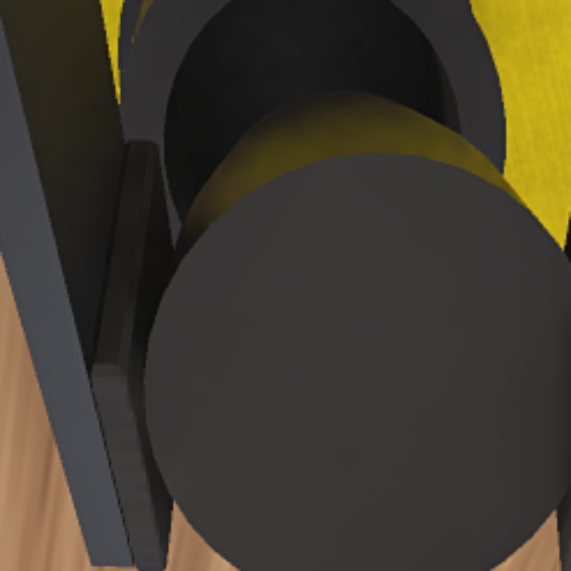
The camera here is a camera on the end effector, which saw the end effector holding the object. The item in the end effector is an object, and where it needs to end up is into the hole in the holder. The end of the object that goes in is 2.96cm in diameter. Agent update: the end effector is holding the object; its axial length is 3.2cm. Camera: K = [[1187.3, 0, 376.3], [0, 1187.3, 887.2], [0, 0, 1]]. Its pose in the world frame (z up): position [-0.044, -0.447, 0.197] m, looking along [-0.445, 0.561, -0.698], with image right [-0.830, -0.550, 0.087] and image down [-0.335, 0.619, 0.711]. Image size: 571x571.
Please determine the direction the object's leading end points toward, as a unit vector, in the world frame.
[0.00, 0.00, -1.00]
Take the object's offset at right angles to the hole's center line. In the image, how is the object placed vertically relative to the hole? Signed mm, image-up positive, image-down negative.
-1.5 mm
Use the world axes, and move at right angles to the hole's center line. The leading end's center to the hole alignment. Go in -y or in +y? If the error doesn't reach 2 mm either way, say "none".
none
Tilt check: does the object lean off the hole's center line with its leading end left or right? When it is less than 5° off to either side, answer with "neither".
neither
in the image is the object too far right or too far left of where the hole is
too far right
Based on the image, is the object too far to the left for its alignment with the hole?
No
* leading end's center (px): [343, 255]
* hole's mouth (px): [314, 160]
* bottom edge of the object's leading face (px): [345, 395]
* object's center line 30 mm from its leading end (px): [372, 401]
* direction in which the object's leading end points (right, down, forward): [-0.09, -0.71, 0.70]
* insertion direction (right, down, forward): [-0.09, -0.71, 0.70]
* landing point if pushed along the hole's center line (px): [327, 177]
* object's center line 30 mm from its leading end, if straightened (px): [372, 401]
